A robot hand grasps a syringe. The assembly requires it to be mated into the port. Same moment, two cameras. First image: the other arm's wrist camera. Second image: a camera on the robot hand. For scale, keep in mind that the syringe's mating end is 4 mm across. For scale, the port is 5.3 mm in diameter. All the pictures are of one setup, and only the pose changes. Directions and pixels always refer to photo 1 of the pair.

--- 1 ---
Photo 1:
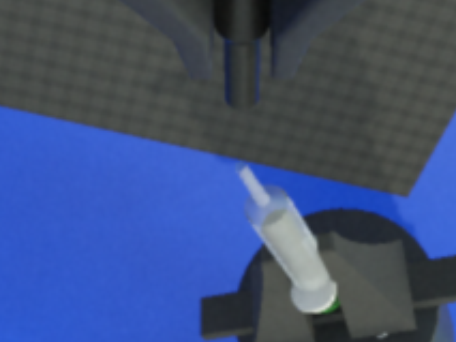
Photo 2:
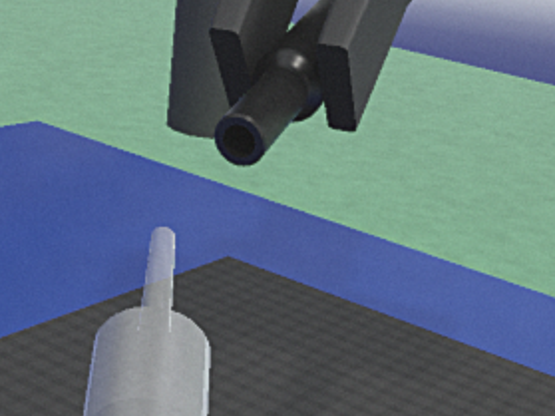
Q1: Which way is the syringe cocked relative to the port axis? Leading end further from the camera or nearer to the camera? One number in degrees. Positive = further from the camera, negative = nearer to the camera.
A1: -8

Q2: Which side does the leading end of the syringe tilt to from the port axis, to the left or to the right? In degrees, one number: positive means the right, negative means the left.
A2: -20

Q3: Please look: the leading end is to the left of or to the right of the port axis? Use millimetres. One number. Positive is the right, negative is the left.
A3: -0.4
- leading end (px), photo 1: [240, 166]
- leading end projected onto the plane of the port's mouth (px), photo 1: [240, 93]
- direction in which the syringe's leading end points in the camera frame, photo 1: [-0.33, -0.56, -0.76]

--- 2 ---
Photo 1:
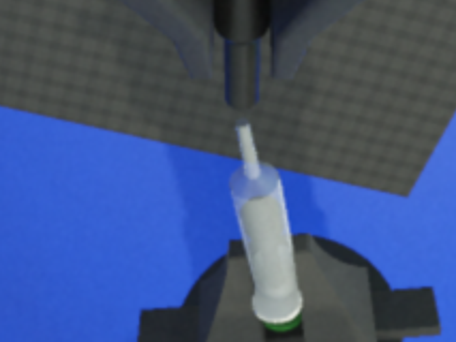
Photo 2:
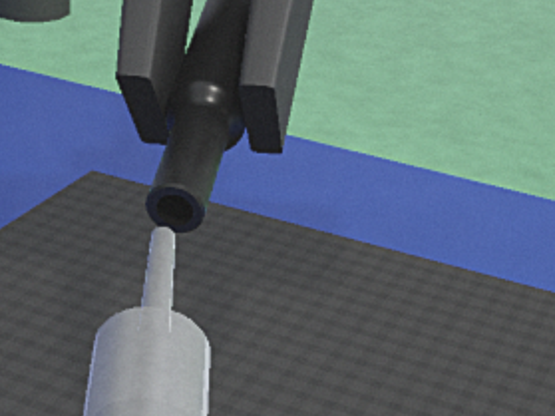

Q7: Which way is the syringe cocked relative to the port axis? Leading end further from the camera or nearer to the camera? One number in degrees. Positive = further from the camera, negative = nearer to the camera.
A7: 1

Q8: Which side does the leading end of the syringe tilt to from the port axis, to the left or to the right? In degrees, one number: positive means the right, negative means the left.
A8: -9

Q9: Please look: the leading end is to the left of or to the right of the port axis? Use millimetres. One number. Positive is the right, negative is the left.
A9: 0.0
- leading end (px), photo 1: [242, 122]
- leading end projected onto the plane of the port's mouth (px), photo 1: [242, 102]
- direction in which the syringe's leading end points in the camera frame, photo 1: [-0.15, -0.71, -0.69]
